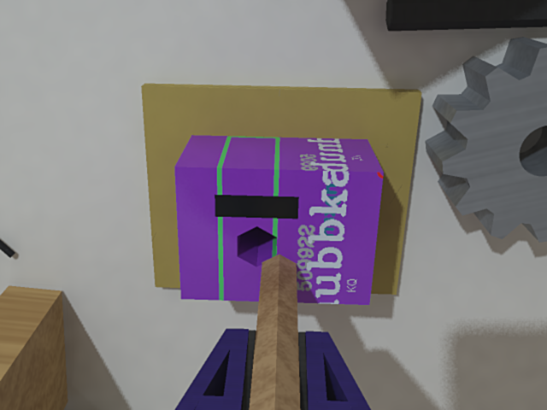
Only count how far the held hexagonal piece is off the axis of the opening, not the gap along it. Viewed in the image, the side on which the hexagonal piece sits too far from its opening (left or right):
Right
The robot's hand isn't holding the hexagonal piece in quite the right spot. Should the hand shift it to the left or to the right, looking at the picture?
It should shift it to the left.
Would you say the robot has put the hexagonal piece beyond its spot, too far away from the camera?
Yes
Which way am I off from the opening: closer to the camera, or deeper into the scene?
Deeper into the scene.
